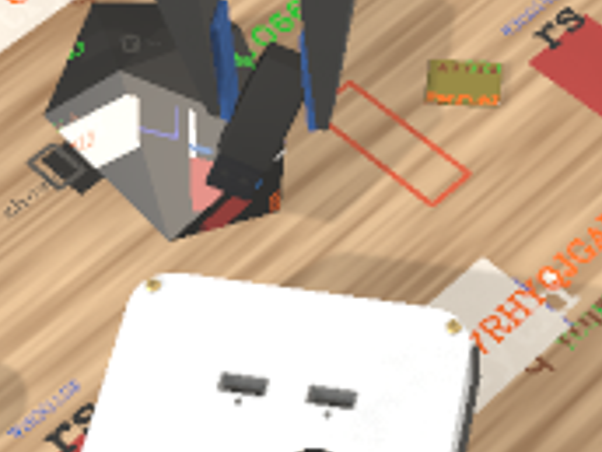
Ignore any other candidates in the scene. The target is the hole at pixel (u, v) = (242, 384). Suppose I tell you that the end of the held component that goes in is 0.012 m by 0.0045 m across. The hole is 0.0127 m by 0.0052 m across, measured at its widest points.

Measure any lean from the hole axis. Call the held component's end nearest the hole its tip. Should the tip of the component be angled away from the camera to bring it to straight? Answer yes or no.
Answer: yes
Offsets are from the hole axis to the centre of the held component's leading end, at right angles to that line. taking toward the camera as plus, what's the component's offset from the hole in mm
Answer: -10.3 mm
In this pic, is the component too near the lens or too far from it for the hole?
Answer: Too far
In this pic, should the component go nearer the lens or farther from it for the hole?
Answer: Nearer
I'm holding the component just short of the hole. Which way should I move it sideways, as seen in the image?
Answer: Left.
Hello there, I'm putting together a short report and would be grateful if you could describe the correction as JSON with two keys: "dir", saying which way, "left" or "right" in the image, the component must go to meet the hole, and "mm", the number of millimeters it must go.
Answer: {"dir": "left", "mm": 3.0}
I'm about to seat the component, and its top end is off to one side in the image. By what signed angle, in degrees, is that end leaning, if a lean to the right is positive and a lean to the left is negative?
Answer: 26.9°
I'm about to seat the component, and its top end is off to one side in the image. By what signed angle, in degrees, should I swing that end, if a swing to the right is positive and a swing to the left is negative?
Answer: -26.9°
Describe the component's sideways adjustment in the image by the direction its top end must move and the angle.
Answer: Left, 26.9°
